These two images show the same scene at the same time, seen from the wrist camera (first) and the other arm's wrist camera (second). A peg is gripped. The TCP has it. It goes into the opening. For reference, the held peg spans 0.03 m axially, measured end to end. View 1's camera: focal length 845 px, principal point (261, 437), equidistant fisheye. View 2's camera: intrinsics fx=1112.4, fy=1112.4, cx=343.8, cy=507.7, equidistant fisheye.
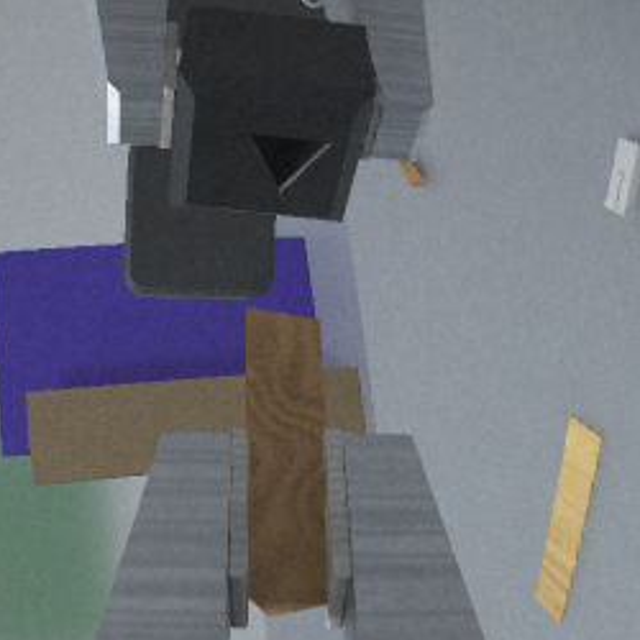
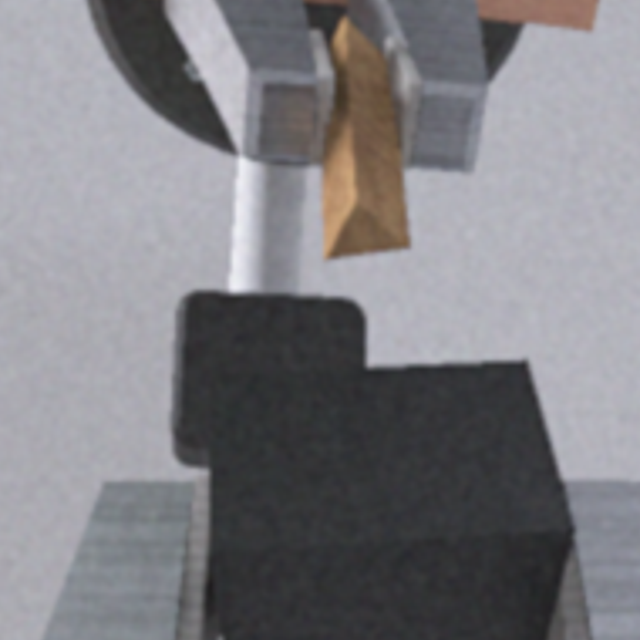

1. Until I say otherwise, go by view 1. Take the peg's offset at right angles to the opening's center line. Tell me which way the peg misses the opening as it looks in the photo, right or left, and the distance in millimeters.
Left, 1 millimeter

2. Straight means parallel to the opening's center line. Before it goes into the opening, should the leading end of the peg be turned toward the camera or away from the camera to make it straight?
away

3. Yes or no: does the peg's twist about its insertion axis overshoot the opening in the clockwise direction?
Yes

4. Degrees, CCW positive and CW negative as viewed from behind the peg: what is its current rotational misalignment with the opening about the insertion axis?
-10°

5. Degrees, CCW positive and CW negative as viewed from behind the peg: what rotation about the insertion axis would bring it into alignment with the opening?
10°

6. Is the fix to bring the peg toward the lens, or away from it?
Toward the lens, 5 mm.

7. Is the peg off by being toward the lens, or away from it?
Away from the lens, 5 mm.
